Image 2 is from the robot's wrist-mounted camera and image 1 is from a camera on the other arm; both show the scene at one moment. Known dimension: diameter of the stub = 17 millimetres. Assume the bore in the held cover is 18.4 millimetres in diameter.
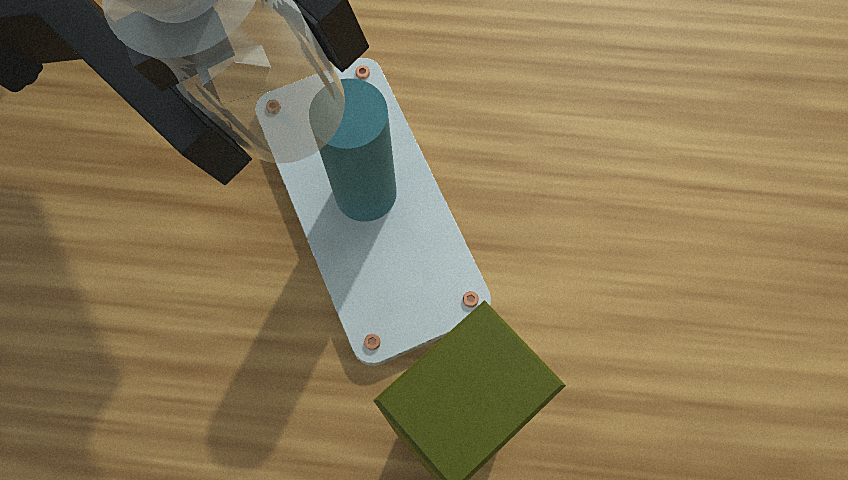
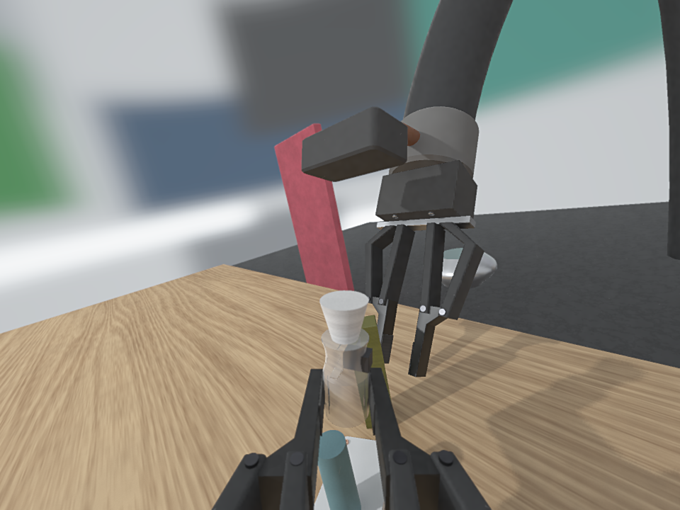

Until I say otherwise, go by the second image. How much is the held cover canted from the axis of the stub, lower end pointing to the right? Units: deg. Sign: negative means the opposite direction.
-9.3
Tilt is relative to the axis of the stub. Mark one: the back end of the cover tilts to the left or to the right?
right
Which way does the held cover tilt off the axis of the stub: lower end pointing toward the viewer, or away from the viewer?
away
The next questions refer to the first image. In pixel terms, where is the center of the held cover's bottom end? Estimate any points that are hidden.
[287, 107]
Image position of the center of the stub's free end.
[348, 112]
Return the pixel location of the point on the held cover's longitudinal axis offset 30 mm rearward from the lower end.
[218, 23]
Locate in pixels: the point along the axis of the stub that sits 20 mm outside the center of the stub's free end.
[336, 60]
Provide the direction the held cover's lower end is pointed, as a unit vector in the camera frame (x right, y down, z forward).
[0.15, 0.23, 0.96]
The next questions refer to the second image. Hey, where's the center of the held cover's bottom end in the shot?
[346, 409]
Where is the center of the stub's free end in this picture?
[329, 443]
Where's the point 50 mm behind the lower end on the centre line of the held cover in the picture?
[344, 319]
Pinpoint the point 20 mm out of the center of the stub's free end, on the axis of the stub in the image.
[321, 411]
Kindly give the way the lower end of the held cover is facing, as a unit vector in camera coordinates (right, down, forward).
[0.03, 0.97, 0.24]
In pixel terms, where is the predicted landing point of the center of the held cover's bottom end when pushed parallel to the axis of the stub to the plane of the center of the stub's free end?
[353, 439]
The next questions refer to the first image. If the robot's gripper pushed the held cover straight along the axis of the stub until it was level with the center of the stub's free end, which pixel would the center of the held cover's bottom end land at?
[303, 150]
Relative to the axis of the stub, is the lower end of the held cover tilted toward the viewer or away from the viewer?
away
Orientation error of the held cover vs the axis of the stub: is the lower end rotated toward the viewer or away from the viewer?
away
